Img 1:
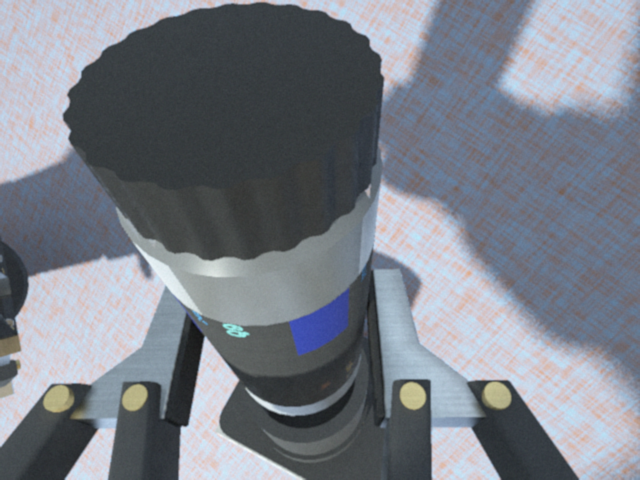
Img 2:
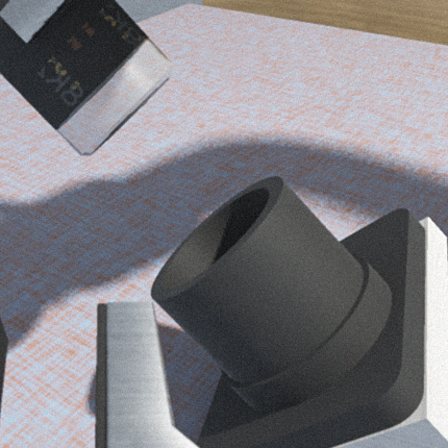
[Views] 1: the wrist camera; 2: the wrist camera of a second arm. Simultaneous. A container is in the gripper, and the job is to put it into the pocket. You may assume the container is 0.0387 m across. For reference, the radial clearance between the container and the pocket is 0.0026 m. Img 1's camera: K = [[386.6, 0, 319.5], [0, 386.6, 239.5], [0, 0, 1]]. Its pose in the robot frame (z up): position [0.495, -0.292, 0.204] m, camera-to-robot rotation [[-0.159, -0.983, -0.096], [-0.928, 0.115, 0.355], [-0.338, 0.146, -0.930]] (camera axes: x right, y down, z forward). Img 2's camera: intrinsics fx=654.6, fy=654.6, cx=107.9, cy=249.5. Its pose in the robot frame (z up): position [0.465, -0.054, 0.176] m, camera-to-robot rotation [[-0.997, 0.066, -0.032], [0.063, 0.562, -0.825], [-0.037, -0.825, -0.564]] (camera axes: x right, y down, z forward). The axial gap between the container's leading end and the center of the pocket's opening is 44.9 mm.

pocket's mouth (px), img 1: (304, 371)
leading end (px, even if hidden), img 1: (299, 350)
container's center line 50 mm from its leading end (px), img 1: (277, 269)
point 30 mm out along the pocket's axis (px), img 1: (297, 346)
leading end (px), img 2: (130, 115)
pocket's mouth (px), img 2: (213, 237)
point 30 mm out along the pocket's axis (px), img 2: (147, 168)
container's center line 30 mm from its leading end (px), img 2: (60, 40)
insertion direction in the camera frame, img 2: [0.70, 0.70, 0.15]
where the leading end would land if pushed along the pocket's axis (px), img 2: (230, 220)
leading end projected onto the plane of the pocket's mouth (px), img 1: (309, 388)
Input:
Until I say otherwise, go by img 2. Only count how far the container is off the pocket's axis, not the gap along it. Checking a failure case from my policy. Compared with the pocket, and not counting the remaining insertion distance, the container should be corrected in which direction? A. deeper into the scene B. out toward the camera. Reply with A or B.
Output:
B
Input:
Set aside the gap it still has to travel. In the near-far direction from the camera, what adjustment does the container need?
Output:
Move it nearer the camera.
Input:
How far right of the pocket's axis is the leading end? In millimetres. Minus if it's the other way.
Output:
7.2
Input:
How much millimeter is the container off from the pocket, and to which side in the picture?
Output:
7.2 mm to the right
